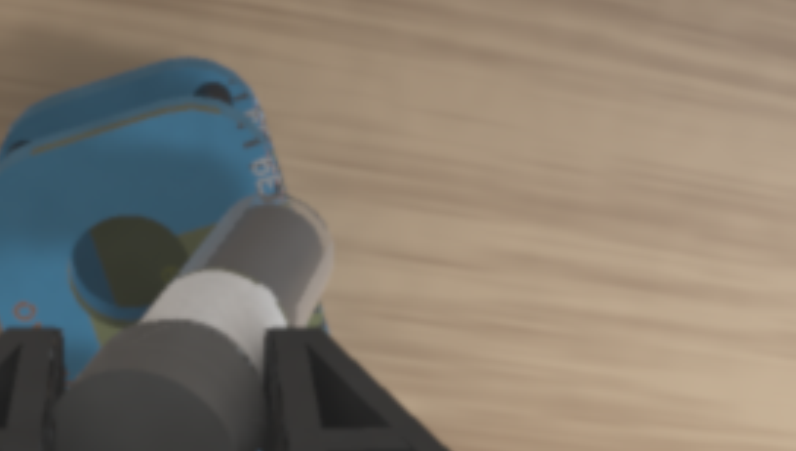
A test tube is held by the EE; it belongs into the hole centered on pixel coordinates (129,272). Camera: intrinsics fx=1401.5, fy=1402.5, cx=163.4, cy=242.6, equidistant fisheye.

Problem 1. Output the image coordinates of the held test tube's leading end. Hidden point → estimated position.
(276, 247)

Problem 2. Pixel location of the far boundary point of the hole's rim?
(134, 329)

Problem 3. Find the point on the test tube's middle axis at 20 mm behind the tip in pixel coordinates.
(230, 320)

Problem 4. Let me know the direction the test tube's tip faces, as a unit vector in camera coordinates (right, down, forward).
[0.28, -0.33, 0.90]

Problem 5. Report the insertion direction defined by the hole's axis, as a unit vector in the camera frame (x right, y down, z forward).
[0.00, -0.34, 0.94]

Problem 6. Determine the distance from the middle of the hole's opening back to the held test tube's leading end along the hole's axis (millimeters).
9.8

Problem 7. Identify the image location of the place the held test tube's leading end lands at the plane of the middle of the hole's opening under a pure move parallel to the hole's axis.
(269, 217)

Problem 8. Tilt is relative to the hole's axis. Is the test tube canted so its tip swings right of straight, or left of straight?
Right

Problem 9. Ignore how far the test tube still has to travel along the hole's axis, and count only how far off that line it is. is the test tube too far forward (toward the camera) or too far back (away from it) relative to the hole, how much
too far forward, 5.4 mm

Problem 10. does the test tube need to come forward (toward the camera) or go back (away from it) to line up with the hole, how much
back, 5.4 mm

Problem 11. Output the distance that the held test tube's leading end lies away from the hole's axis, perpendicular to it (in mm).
17.1
